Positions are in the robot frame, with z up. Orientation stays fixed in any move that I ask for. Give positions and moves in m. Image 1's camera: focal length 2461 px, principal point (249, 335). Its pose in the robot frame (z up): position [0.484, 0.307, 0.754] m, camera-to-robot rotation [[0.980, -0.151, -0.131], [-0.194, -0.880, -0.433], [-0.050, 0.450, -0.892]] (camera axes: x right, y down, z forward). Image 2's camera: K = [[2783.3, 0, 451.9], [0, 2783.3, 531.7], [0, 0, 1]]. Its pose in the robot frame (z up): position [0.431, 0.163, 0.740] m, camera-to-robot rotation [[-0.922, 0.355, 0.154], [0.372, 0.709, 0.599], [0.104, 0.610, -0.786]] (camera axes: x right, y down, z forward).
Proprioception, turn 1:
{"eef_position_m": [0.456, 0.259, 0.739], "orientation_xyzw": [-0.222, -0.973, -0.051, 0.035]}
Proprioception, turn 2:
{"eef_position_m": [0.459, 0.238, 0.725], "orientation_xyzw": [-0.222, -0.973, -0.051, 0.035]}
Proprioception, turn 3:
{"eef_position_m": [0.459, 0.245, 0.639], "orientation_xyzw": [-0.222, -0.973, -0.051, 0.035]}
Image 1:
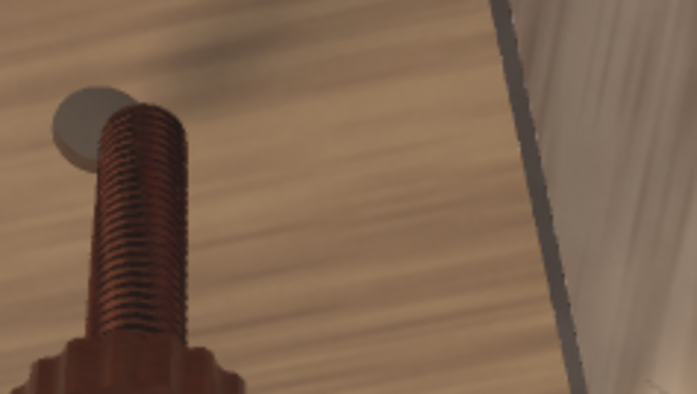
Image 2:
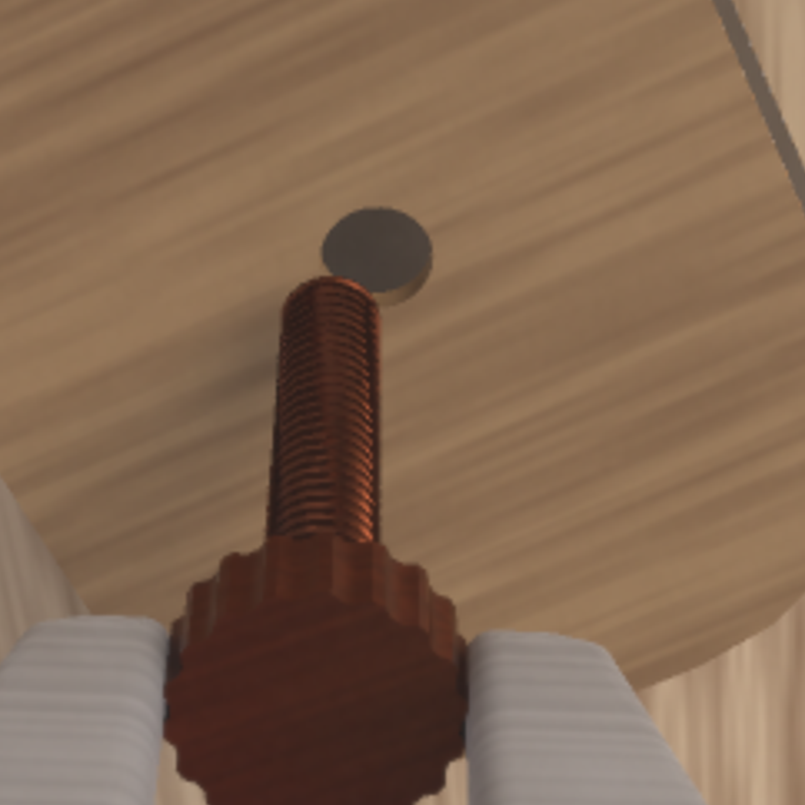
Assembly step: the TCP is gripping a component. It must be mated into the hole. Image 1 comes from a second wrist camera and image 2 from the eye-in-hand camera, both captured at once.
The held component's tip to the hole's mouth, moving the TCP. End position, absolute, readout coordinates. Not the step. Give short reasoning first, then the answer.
Now at [0.459, 0.245, 0.639]
Move by [-0.003, 0.000, -0.004]
x: 0.459 - 0.003 = 0.456
y: 0.245 + 0.000 = 0.245
z: 0.639 - 0.004 = 0.635
=> [0.456, 0.245, 0.635]
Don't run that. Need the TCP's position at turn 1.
[0.456, 0.259, 0.739]
